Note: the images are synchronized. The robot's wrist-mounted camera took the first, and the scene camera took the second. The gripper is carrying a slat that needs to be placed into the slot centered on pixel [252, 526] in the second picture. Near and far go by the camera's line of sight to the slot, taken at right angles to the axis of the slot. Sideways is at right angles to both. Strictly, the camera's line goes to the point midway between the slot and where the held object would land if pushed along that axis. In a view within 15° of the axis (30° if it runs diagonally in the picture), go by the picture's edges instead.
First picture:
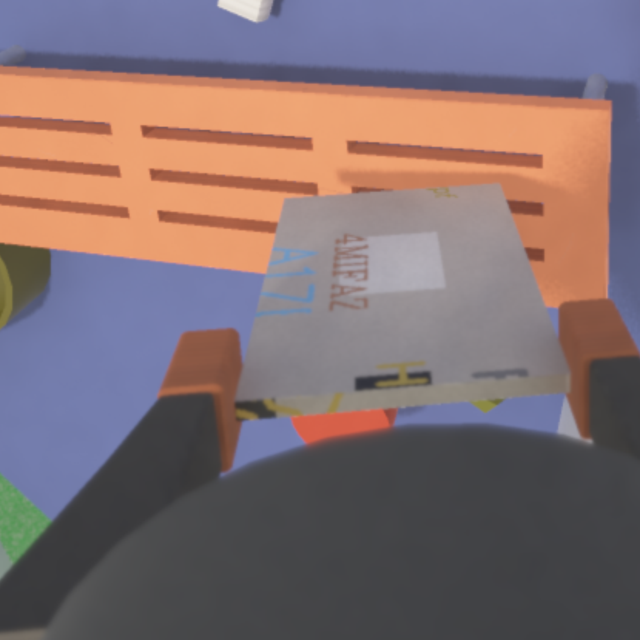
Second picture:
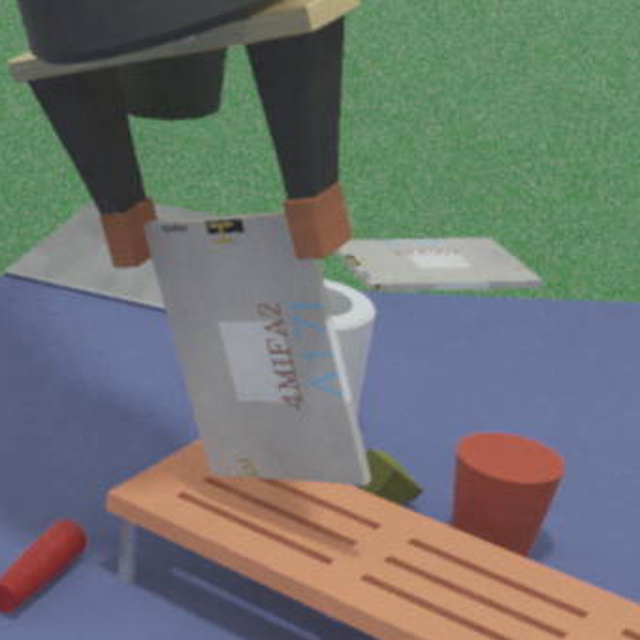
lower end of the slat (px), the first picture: (393, 196)
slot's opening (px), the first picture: (442, 154)
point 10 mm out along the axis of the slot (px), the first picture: (430, 174)
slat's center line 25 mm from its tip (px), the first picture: (396, 247)
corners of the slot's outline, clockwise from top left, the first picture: (346, 140), (542, 154), (543, 168), (347, 153)
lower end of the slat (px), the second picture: (287, 477)
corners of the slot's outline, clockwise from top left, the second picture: (175, 496), (183, 491), (335, 559), (328, 565)
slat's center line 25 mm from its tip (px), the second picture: (265, 391)
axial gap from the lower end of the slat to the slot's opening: 17 mm
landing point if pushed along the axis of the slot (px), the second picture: (278, 533)
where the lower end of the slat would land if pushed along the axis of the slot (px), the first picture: (416, 160)

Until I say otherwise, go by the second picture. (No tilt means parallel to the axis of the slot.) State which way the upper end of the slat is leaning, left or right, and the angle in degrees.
Left, 21 degrees

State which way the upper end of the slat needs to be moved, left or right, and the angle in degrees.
Right, 21 degrees

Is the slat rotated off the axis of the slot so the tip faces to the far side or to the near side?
near side

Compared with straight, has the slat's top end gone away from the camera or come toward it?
Away

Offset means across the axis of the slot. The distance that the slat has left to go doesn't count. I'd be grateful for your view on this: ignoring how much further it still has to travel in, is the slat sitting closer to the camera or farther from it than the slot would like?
closer

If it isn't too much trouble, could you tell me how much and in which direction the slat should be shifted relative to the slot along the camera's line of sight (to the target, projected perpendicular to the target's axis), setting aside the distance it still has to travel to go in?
1 mm away from the camera
